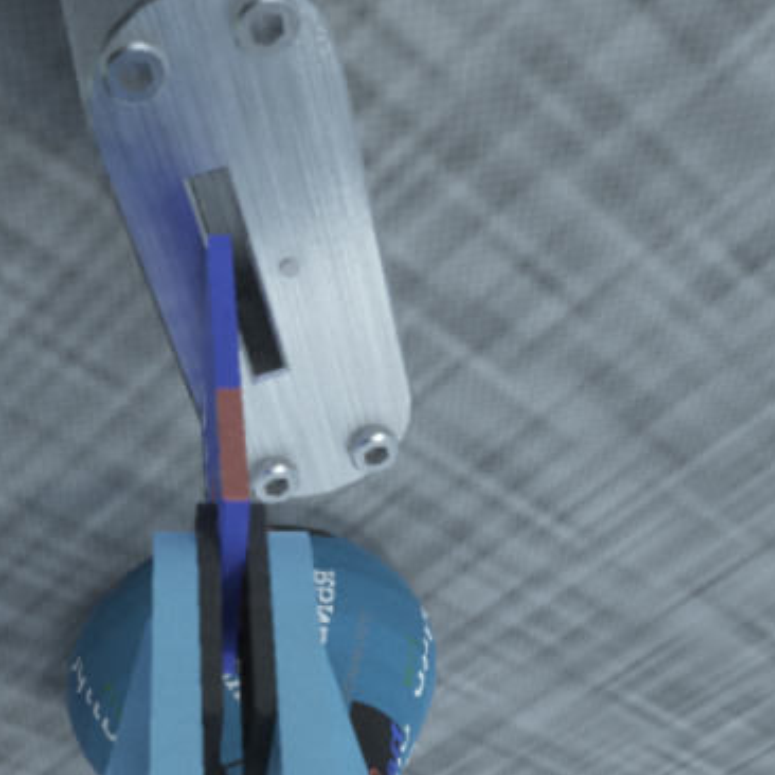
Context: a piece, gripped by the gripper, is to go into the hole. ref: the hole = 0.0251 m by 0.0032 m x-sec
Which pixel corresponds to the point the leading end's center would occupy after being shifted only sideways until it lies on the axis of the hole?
(242, 287)
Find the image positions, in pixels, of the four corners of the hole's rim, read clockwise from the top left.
(189, 183), (223, 171), (285, 370), (255, 380)
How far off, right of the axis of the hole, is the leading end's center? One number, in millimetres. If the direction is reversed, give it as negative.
-3.7
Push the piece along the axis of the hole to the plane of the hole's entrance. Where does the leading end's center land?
(213, 328)
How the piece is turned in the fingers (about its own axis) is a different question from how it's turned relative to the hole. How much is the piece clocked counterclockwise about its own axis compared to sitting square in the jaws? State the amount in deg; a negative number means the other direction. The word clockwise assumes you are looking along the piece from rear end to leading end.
0
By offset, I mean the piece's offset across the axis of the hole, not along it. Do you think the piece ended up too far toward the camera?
No
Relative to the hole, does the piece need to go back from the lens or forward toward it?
Forward toward the lens, 4.4 mm.
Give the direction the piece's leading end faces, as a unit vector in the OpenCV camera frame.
[-0.01, -0.79, 0.62]
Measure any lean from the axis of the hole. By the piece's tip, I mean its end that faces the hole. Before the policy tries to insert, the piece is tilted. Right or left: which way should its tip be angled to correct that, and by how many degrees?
Left, 8 degrees
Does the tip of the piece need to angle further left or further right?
Further left
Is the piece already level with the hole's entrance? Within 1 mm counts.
yes
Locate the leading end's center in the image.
(214, 333)
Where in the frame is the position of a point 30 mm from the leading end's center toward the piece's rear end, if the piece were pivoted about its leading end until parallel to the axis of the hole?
(276, 562)
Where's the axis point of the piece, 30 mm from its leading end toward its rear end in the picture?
(229, 575)
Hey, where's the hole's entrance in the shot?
(240, 283)
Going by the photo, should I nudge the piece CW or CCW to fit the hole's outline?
Nudge it 16° CCW.
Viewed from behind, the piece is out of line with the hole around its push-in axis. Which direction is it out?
Clockwise
